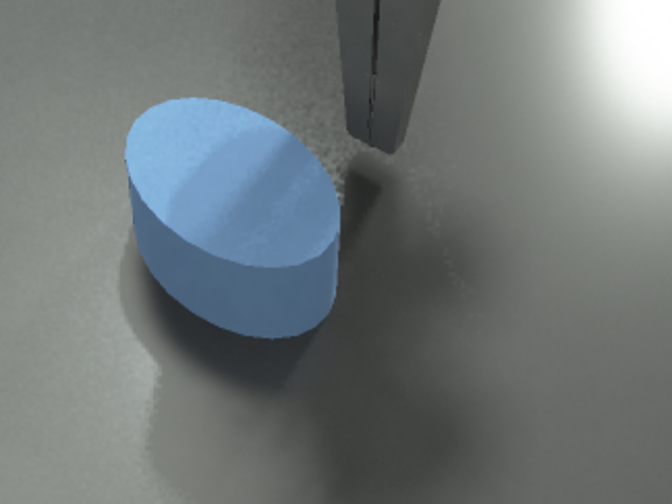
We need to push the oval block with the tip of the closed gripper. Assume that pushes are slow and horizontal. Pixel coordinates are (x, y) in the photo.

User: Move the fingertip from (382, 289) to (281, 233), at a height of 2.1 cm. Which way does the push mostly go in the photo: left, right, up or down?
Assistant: left

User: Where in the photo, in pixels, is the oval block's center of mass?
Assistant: (232, 216)

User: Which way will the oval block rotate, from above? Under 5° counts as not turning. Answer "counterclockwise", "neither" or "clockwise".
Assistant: neither
